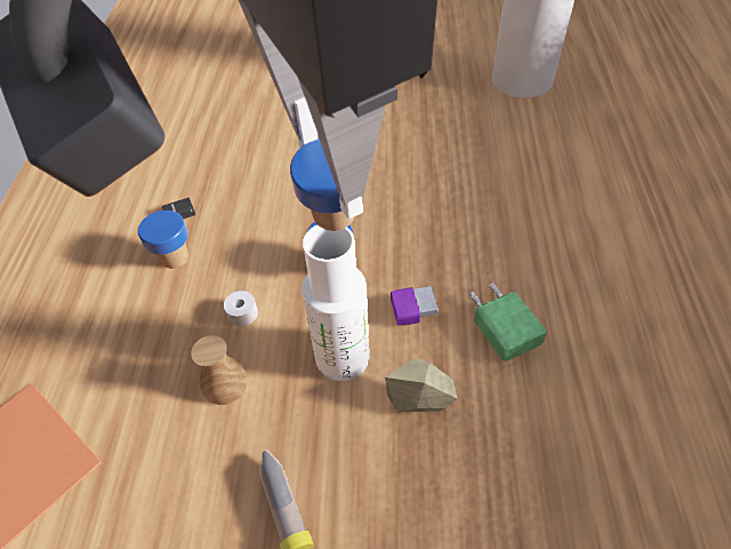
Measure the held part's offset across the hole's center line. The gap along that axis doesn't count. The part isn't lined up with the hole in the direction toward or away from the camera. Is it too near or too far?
Too far
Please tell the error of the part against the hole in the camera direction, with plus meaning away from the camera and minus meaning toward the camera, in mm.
+1.5 mm
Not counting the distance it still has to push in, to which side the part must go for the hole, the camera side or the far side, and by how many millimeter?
To the camera side, 1.5 mm.
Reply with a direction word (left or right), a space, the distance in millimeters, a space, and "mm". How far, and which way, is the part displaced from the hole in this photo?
right 4.8 mm
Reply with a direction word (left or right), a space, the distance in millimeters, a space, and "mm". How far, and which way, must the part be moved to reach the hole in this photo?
left 4.8 mm
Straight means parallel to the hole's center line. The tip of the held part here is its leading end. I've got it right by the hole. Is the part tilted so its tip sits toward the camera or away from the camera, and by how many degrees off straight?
Tip away from the camera, 10°
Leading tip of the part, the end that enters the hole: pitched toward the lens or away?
Away
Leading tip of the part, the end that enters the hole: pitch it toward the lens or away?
Toward the lens
